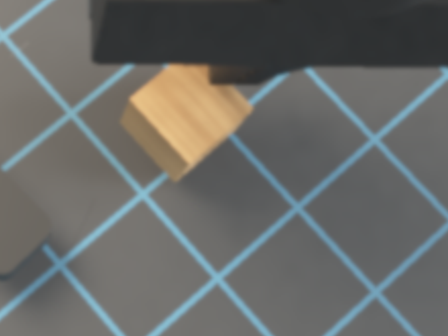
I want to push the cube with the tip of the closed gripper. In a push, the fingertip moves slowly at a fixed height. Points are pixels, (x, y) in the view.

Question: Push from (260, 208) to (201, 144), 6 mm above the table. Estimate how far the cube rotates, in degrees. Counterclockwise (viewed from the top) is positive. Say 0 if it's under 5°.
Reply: 0
